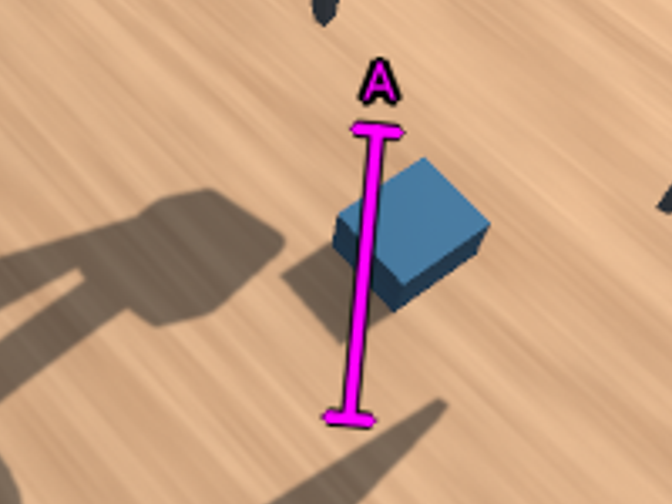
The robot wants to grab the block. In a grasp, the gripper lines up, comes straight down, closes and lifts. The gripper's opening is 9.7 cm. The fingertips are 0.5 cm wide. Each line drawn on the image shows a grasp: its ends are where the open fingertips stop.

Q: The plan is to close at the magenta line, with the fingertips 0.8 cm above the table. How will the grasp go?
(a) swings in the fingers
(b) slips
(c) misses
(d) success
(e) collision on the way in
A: b
